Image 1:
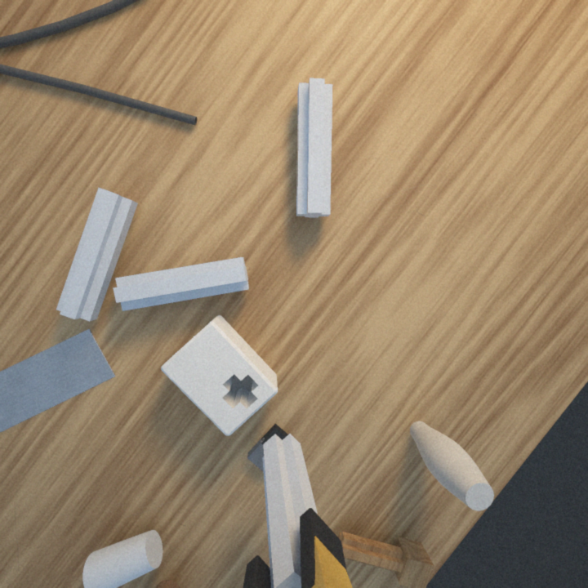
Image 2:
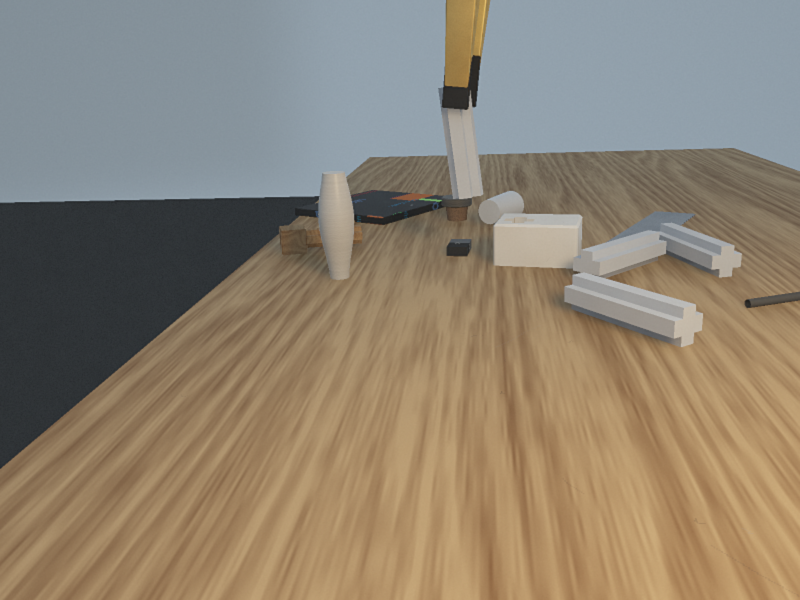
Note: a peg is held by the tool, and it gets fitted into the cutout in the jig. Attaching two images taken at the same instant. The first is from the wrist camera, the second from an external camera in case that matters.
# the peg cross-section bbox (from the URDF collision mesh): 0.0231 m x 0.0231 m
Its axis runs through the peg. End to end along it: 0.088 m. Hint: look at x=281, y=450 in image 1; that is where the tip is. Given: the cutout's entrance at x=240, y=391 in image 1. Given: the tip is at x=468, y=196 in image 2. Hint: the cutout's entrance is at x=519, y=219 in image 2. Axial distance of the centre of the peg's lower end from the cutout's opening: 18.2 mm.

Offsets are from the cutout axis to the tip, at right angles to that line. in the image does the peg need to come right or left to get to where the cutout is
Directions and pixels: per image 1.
left
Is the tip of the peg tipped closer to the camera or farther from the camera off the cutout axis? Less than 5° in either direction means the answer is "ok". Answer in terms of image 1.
Closer
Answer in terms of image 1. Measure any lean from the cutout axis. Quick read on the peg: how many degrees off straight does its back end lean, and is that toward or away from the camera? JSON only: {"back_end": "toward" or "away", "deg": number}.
{"back_end": "away", "deg": 6}
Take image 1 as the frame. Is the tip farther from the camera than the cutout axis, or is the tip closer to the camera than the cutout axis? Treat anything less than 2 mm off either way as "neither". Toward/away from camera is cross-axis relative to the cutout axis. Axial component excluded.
Farther
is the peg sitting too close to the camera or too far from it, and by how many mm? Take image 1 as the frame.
too far from the camera, 30.4 mm
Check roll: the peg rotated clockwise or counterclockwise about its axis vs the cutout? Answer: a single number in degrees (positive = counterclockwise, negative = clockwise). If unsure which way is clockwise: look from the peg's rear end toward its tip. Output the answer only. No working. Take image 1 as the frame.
0
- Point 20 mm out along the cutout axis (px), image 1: x=237, y=403
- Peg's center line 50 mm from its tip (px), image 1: x=291, y=515
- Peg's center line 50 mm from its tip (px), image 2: x=460, y=134
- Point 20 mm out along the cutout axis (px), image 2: x=519, y=195
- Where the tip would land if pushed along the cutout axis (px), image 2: x=468, y=218
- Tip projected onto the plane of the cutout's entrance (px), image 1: x=280, y=436
